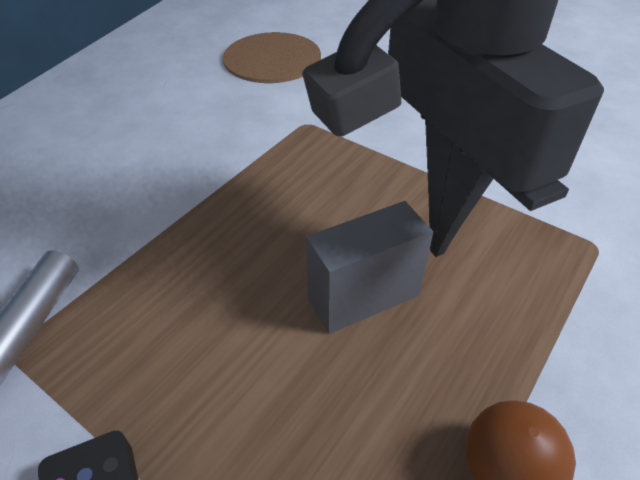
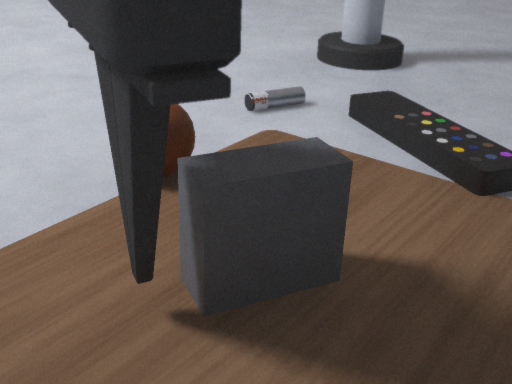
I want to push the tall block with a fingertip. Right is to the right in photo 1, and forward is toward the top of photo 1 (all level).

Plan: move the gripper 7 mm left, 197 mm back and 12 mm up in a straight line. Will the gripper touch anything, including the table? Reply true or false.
true
